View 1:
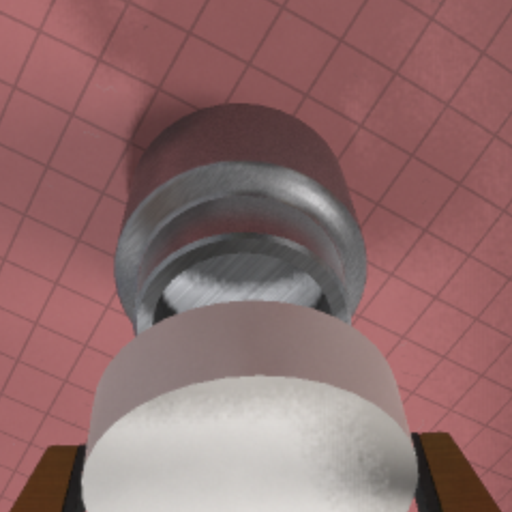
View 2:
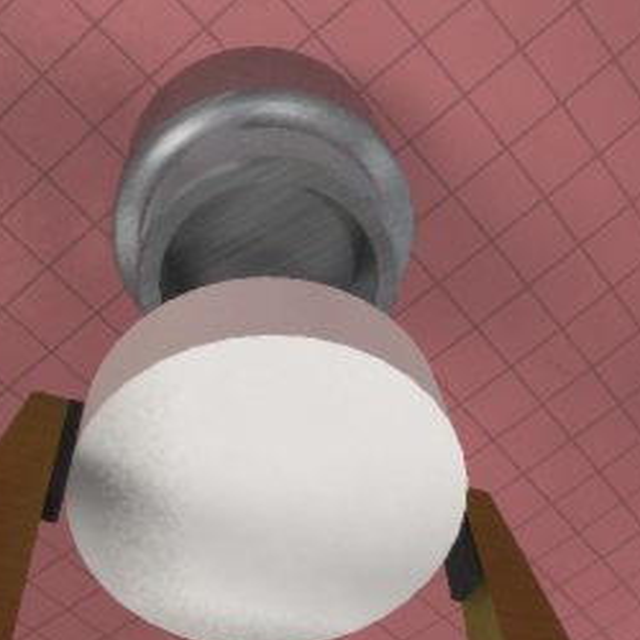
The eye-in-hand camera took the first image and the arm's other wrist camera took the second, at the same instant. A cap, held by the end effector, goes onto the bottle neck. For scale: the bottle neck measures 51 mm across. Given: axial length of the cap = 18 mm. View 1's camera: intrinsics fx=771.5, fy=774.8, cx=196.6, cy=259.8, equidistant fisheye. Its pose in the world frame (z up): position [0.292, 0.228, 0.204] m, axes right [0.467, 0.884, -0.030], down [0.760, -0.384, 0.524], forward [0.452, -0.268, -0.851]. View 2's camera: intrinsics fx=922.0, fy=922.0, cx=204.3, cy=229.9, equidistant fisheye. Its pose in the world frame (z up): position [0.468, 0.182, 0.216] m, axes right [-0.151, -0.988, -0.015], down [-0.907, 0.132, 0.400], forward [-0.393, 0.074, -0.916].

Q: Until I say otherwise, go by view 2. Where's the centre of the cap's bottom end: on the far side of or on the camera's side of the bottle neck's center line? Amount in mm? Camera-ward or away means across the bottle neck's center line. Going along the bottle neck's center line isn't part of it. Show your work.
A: View 2: leading end at (263, 441), bottle neck at (269, 285)
View 1: leading end at (246, 422), bottle neck at (242, 330)
Let g be the gap along the axis, d the offset away from view 2's camera, and s the offset to the right in view 2
s ≈ -3.2 mm
In view 2 it looks 24.2 mm out along the axis: 0.46 g + 0.89 d + 0.02 s = 24.2
In view 1 it looks 16.8 mm out along the axis: 0.6 g - 0.74 d + 0.3 s = 16.8
Solving: g = 38.6 mm, d = 7.3 mm
Answer: far side, 7.3 mm
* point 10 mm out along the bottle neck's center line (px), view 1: (243, 358)
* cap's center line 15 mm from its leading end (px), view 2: (266, 499)
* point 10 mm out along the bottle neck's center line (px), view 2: (272, 310)
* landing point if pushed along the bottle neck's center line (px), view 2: (255, 320)
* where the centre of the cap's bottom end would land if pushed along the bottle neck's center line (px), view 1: (242, 302)
